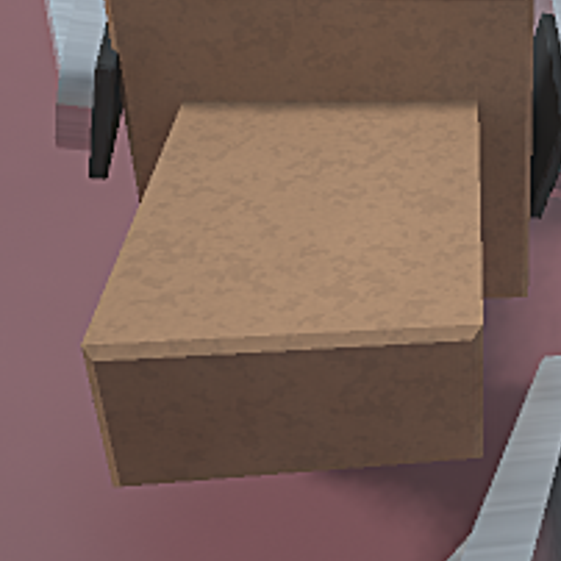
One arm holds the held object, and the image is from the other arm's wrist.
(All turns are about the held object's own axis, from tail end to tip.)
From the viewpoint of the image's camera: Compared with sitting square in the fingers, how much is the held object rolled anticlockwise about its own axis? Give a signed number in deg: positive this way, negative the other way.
12

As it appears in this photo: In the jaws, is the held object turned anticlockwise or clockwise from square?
Anticlockwise

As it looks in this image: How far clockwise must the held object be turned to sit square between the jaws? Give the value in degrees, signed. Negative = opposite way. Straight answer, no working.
12

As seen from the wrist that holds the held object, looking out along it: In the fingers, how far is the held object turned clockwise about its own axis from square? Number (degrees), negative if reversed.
12
